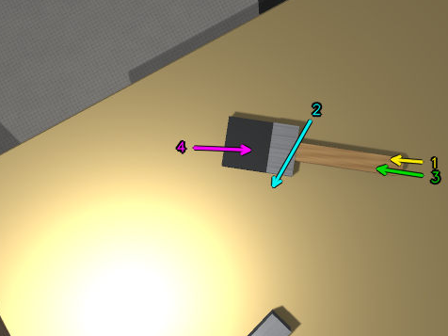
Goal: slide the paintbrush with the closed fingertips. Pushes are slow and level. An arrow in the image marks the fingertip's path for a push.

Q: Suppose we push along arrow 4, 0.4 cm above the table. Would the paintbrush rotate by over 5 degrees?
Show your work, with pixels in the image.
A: The push goes from [194, 147] to [249, 150].
In the image, it goes mostly right.
The center of mass is at [294, 151].
The push's line passes through the center of mass.
Pushing right, through the center of mass, slides it with almost no turn.
Answer: No
